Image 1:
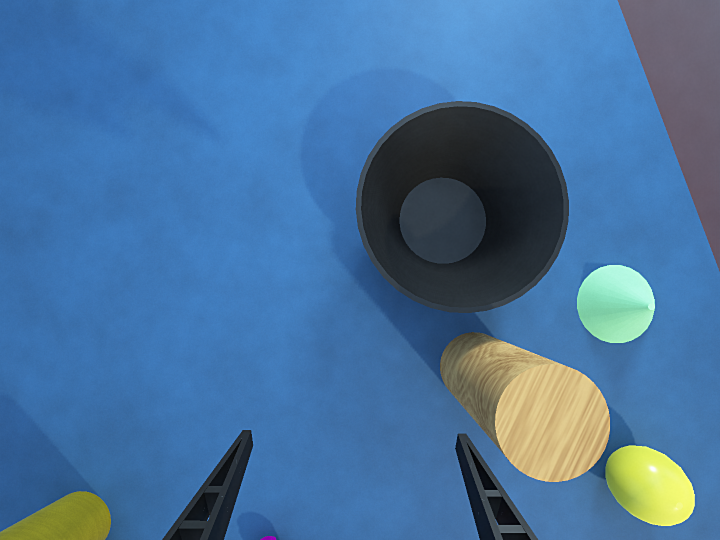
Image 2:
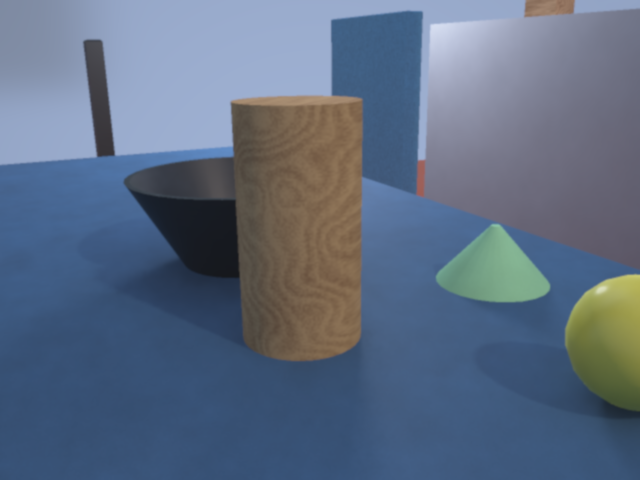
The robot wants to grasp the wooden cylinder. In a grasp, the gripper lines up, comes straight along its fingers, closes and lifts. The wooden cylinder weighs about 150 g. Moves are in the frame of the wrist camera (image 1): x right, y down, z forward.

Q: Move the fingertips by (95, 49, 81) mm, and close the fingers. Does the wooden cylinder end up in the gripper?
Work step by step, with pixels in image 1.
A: Open fingertips: (474, 453) and (587, 455)
Their height above the table: 82 mm
Way in: clear.
The fingers overlap it by 7 mm from their tips.
They meet a corner or a slope.
That's too steep for friction to hold.
Answer: No.

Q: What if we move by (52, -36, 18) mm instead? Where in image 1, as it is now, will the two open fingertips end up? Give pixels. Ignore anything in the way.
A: (414, 312) and (587, 315)

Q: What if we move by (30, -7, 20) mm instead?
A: (353, 391) and (523, 394)

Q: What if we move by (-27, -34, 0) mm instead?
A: (164, 326) and (369, 330)

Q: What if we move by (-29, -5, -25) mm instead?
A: (89, 472) and (360, 476)

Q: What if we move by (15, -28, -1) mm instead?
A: (302, 346) and (507, 349)

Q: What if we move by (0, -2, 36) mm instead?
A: (280, 387) and (431, 390)

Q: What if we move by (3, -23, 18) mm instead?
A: (275, 347) and (449, 350)
